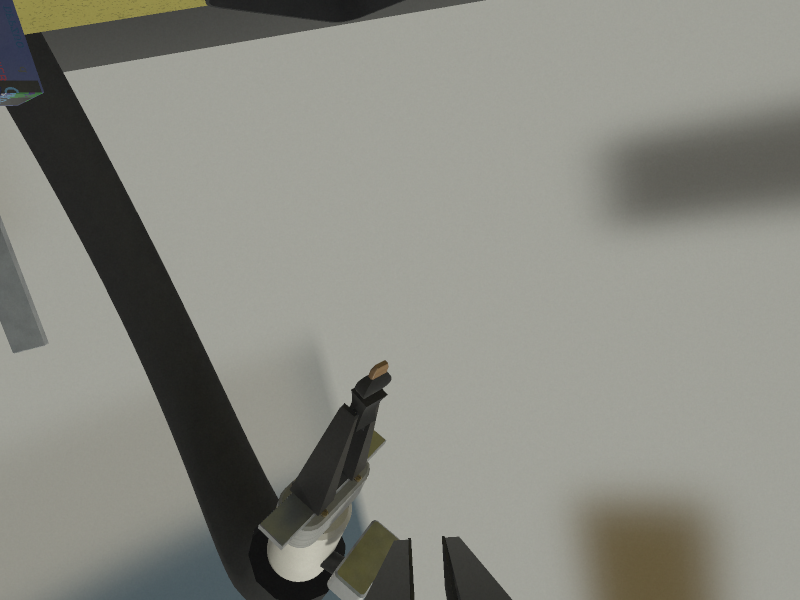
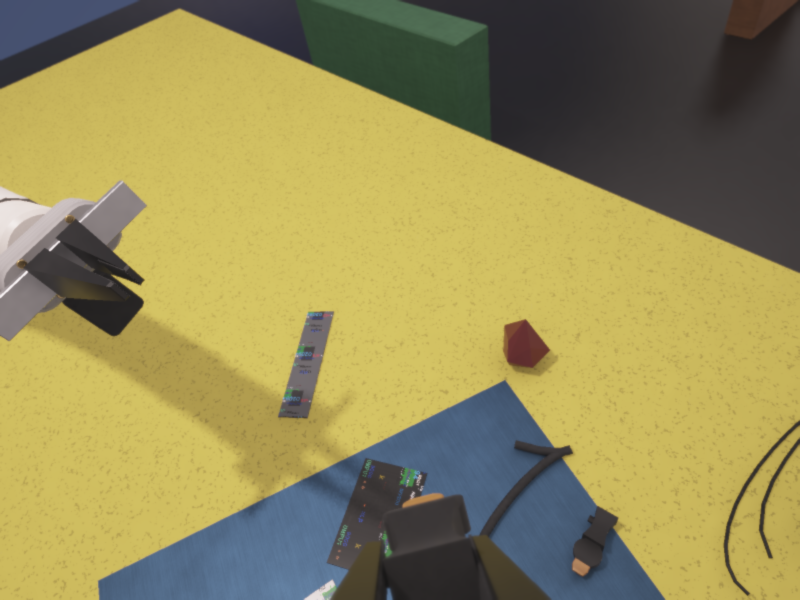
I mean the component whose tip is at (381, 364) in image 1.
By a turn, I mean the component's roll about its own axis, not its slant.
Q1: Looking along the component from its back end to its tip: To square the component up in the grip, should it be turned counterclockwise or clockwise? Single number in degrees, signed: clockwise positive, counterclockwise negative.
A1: 11
